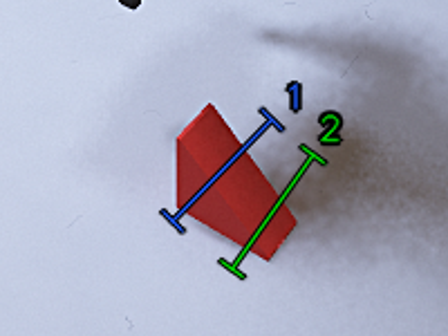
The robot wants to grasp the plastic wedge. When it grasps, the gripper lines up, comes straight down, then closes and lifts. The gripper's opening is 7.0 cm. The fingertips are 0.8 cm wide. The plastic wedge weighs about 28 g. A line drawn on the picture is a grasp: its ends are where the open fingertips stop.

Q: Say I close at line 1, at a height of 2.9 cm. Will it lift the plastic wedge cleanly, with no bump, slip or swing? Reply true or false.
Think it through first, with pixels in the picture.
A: Open fingertips: [172, 221] and [271, 119]
Way in: clear.
The fingers overlap it by 0.9 cm from their tips.
Width at the pads: 2.3 cm
Once gripped, the pads press on it head-on.
Weight: about 28 g
Center of mass: [223, 185], 0.1 cm horizontally from the middle of where it's gripped
The pads can hold that.
Answer: true
